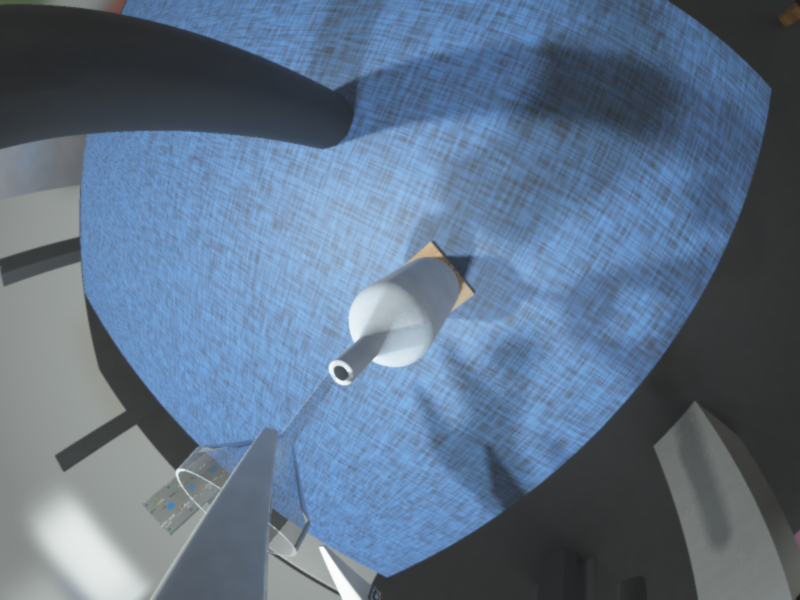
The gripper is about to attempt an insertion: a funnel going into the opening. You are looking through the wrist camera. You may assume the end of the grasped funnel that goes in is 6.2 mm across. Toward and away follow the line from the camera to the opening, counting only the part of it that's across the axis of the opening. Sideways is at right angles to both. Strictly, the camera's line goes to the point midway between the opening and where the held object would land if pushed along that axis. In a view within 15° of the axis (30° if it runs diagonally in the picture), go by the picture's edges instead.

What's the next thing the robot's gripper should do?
Swing the funnel's back end 8 degrees toward the top of the picture, pivoting on its tip. Shift the funnel 2 mm toward the bottom of the picture and 2 mm nearer to the camera. Then guide it straight in.
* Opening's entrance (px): (340, 373)
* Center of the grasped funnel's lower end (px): (330, 377)
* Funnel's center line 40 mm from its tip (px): (285, 441)
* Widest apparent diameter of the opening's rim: 18 px
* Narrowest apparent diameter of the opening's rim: 13 px
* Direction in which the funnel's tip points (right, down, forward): [0.25, -0.38, 0.89]
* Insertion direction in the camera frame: [0.35, -0.29, 0.89]
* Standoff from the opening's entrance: 4 mm
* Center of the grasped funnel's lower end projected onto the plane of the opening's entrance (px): (335, 373)
